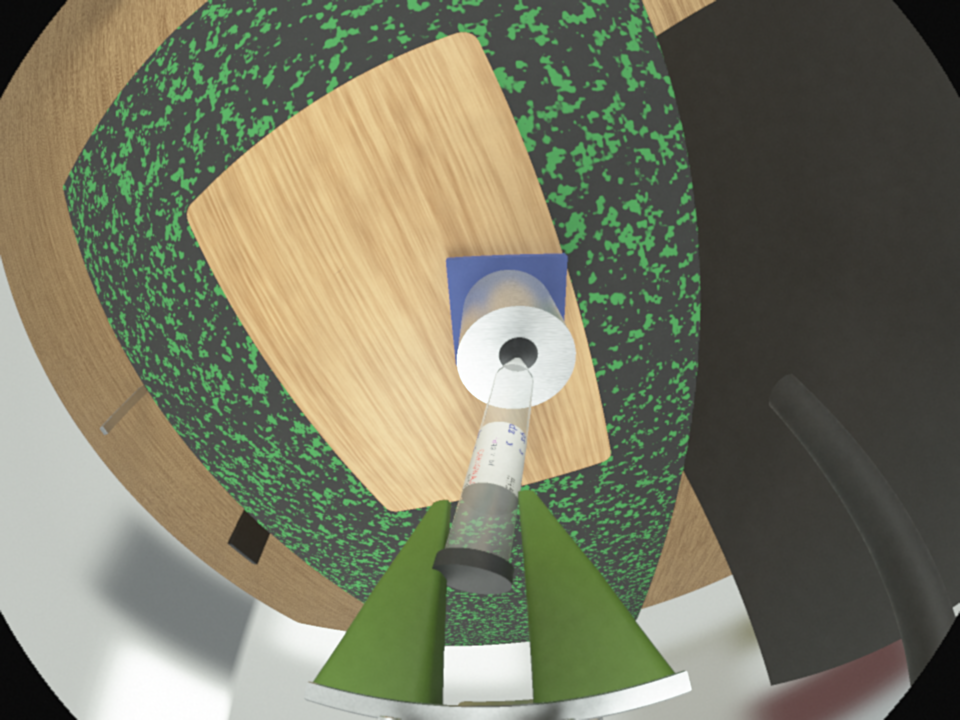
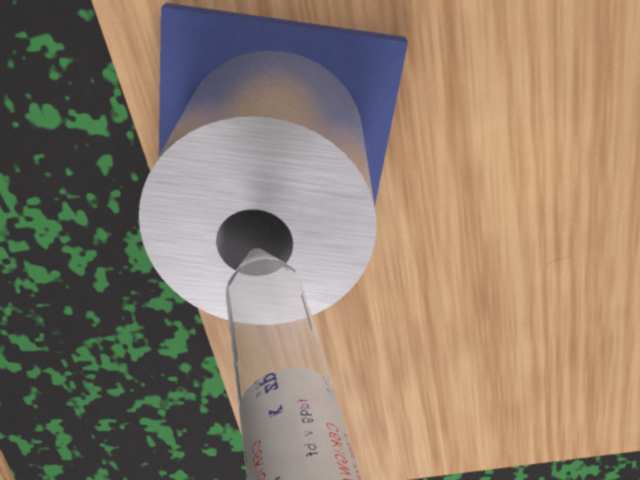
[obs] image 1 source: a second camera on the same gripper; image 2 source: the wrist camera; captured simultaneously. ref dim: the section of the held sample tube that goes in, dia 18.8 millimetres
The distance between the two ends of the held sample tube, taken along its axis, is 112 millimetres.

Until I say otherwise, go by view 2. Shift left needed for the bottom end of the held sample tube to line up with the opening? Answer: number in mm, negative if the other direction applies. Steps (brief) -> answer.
Tip at (256, 256), opening at (254, 243)
Gap along the axis ≈ 6.5 mm
Pushed straight in, it lands at (258, 243)
Its miss has a component of 4.0 px right
Scale that way ≈ 3.67 px/mm
Offset = 4.0 / 3.67 = 1.1 mm
Answer: 1.1

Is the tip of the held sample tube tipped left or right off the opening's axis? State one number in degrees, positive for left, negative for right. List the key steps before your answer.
Tip at (256, 256)
50 mm back along its center line: (283, 385)
If it were straight, that would be at (235, 387)
The difference has a component of 47.7 px right
At about 5.02 px/mm, that's 47.7 / 5.02 = 9.5 mm
Its tail end leans asin(9.5 / 50) = 11° that way, so its tip points left
Answer: 11
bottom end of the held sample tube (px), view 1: (517, 361)
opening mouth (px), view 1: (518, 354)
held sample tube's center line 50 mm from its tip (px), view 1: (504, 429)
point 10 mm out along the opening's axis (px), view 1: (520, 364)
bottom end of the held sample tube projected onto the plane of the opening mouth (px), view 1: (516, 355)
